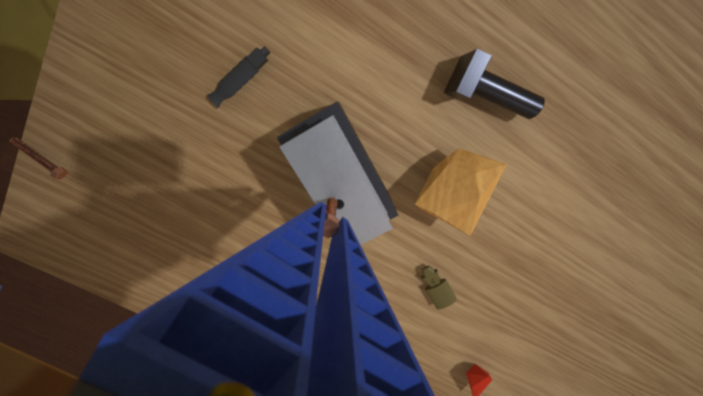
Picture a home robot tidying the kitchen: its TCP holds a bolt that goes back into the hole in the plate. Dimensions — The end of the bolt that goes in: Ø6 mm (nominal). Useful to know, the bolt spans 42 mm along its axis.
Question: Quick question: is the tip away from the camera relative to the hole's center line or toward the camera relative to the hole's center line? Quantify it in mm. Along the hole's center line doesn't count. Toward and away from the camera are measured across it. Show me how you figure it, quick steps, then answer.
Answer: Tip at (332, 201), hole at (338, 204)
Gap along the axis ≈ 0.2 mm
Pushed straight in, it lands at (332, 201)
Its miss has a component of 1.8 px toward the camera
Scale that way ≈ 1.6 px/mm
Offset = 1.8 / 1.6 = 1.1 mm
=> Toward, 1.1 mm

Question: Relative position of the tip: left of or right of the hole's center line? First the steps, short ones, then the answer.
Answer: Tip at (332, 201), hole at (338, 204)
Gap along the axis ≈ 0.2 mm
Pushed straight in, it lands at (332, 201)
Its miss has a component of 7.0 px left
Scale that way ≈ 1.69 px/mm
Offset = 7.0 / 1.69 = 4.1 mm
=> Left

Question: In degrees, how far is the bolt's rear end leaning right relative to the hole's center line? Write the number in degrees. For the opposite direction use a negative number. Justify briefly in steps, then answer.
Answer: Tip at (332, 201)
30 mm back along its center line: (329, 219)
If it were straight, that would be at (328, 221)
The difference has a component of 0.4 px right
At about 2.03 px/mm, that's 0.4 / 2.03 = 0.2 mm
Its rear end leans asin(0.2 / 30) = 0° that way
=> 0
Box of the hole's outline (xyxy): [333, 199, 344, 209]
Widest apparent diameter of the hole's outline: 11 px
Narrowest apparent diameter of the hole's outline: 10 px
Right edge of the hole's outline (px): (344, 205)
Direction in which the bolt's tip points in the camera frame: [-0.02, -0.27, 0.96]
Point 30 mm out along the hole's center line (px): (336, 224)
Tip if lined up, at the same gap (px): (338, 204)
